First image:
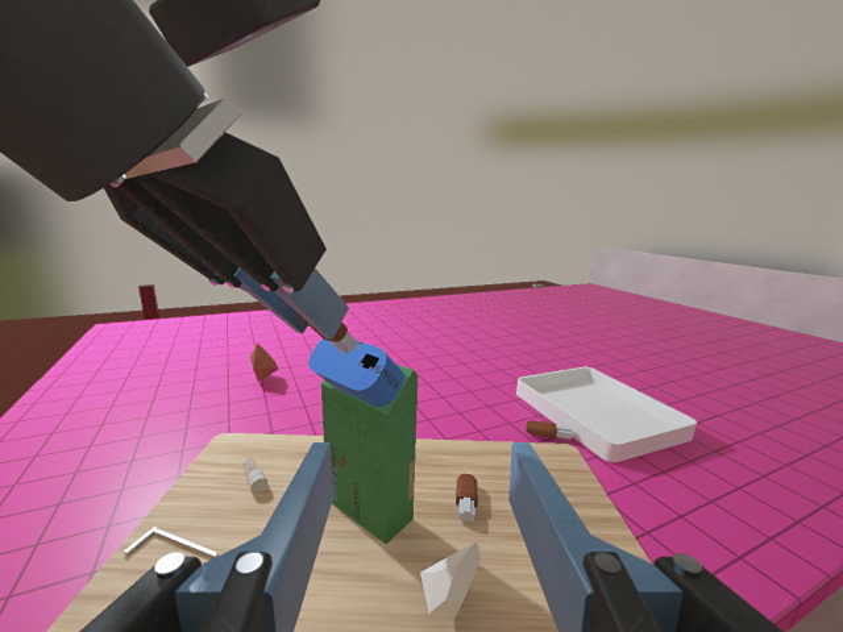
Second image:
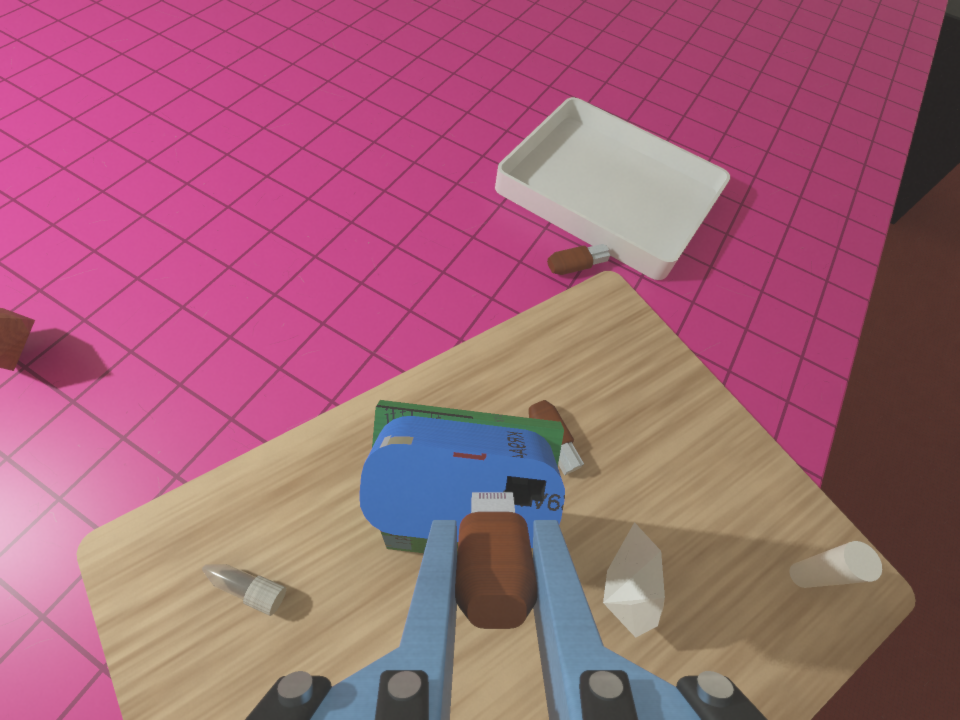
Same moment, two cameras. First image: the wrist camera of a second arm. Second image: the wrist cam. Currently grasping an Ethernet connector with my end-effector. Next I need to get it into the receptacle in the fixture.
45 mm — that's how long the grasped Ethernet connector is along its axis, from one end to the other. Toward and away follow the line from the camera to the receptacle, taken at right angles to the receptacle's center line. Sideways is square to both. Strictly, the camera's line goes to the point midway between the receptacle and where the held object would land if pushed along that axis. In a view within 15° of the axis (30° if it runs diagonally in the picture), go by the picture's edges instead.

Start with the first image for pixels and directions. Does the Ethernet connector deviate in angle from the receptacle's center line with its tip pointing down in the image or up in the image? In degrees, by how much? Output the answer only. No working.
0.0°
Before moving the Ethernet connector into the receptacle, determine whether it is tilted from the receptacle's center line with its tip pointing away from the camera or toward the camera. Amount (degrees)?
0.0°
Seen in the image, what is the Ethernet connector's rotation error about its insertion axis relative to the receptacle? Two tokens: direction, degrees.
anticlockwise 7.3
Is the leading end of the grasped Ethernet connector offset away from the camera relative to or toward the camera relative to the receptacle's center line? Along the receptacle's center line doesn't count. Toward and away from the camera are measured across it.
Away
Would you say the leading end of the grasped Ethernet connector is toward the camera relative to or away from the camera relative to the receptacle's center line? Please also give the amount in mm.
10.3 mm away
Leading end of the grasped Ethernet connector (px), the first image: (348, 346)
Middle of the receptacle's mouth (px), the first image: (370, 360)
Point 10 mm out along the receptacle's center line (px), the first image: (362, 352)
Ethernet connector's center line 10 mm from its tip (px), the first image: (340, 337)
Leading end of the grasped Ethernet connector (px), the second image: (492, 502)
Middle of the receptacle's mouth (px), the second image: (525, 488)
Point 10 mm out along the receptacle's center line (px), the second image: (528, 504)
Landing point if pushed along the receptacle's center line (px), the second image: (491, 483)
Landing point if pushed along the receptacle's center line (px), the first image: (358, 355)
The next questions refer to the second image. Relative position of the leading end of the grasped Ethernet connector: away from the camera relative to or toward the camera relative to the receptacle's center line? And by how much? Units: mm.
2.9 mm toward
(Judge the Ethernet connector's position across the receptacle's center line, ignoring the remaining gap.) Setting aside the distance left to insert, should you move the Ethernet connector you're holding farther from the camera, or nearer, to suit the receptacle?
Farther
